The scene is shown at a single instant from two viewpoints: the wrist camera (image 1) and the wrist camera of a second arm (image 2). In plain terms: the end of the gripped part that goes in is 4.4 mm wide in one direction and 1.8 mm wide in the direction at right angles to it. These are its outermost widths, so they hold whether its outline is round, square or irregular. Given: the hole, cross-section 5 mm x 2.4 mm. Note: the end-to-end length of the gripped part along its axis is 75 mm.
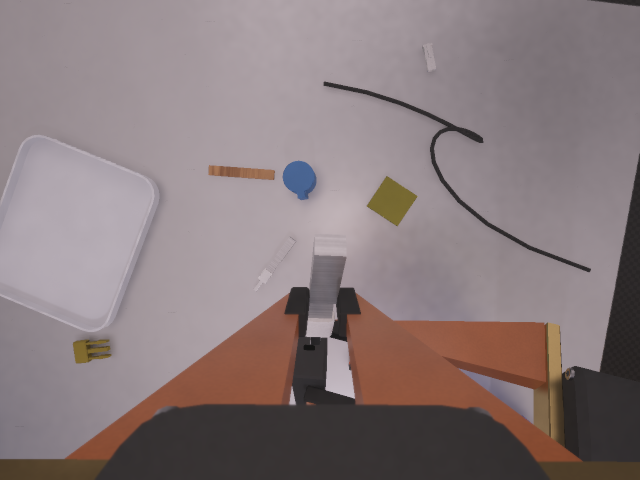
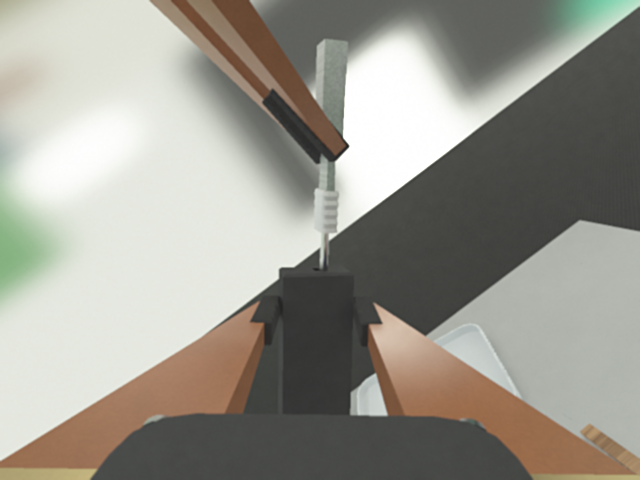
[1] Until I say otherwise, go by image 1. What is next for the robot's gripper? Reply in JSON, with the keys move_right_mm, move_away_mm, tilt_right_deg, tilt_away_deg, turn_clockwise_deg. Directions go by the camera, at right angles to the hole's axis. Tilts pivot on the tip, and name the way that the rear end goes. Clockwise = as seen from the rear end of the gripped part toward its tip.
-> {"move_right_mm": -2.5, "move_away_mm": -1.9, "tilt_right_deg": -4, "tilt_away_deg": 0, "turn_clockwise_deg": 4}
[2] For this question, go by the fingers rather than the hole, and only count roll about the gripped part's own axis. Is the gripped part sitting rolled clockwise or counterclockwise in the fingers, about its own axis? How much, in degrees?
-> 0.0°
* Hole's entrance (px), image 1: x=309, y=347
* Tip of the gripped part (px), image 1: x=315, y=342
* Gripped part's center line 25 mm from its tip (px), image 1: x=318, y=318
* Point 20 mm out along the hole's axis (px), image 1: x=308, y=328
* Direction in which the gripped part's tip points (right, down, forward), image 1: [-0.07, 0.58, 0.81]
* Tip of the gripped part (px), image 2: x=323, y=269
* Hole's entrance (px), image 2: x=316, y=269
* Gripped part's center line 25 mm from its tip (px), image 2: x=326, y=199
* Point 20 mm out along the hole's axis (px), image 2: x=317, y=213
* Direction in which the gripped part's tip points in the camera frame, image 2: [-0.03, 0.98, 0.20]
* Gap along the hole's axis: 0 mm
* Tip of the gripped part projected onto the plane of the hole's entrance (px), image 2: x=323, y=270
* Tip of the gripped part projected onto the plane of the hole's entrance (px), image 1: x=315, y=343
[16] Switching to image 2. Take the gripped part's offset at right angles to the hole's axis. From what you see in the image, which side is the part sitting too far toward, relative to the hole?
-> The right
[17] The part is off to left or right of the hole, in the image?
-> Right
